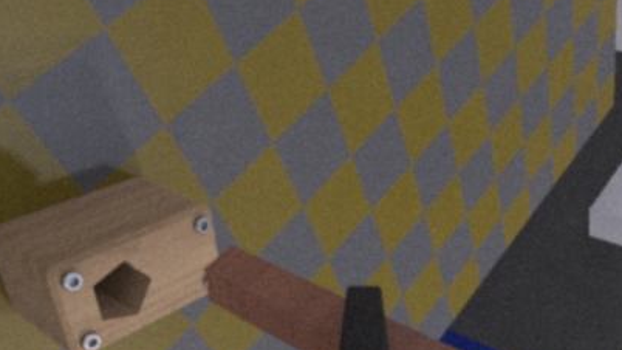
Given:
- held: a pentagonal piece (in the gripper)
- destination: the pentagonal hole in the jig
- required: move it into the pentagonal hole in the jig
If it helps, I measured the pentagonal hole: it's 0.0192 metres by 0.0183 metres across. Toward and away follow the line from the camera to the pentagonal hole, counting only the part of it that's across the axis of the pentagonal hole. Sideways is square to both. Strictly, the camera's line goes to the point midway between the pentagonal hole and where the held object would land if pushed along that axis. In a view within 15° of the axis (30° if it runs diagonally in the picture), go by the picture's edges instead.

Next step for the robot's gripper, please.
Move the pentagonal piece 19 mm down in the image and 1 mm towards the camera. Then slide it straight in.
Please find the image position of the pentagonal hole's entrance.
[122, 292]
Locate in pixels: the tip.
[227, 275]
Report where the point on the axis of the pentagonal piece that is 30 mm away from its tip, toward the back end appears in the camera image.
[305, 314]
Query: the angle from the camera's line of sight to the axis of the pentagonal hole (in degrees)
38 deg
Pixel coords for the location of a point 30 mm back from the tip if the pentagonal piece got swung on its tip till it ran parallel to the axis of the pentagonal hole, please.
[305, 314]
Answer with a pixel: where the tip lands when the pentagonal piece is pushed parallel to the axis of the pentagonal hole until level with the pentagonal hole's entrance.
[158, 240]
